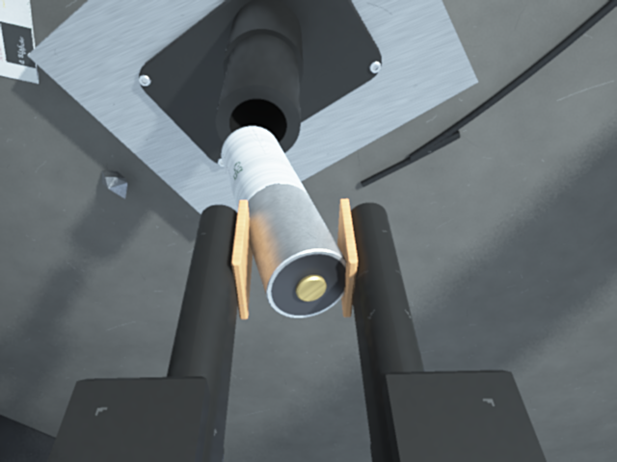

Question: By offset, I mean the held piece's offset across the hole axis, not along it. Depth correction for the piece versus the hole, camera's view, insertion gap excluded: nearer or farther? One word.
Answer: nearer
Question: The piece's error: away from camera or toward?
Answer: Away from the camera.
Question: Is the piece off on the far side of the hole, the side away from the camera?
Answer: Yes
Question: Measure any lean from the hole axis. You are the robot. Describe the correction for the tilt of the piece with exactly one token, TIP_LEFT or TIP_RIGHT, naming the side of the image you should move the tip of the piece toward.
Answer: TIP_RIGHT
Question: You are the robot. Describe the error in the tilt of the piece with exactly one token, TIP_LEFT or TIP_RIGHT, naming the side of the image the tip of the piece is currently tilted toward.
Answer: TIP_LEFT
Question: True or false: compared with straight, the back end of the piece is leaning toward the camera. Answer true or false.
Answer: true
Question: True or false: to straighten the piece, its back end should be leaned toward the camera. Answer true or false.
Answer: false
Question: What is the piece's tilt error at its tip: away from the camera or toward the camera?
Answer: The tip is off by 9° away from the camera.
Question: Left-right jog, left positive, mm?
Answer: -2 mm
